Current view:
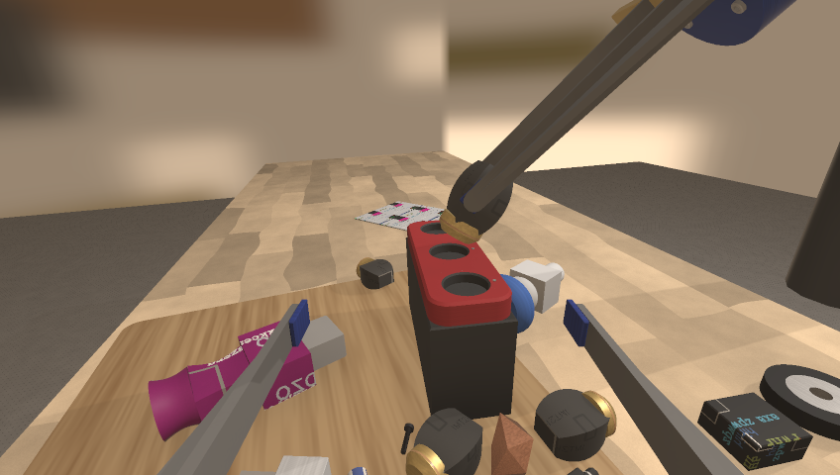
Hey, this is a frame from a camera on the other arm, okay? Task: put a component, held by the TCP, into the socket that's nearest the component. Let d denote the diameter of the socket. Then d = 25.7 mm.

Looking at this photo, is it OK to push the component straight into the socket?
Not yet. Swing the component's top 30° left and 13° to the near side, pivoting on its tip. Move the component 5.9 mm right and 3.1 mm to the far side. Then guide it straight in.

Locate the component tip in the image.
(455, 235)

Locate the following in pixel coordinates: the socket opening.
(465, 283)

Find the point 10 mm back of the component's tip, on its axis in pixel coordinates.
(464, 219)

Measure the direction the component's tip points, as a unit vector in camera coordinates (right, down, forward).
[-0.48, 0.85, 0.19]

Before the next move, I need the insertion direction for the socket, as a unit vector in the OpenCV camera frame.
[0.03, 0.93, 0.37]

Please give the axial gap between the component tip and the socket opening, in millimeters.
30.0 mm

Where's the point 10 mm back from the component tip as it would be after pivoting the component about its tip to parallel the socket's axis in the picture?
(455, 217)

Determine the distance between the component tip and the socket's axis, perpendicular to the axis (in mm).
6.7 mm
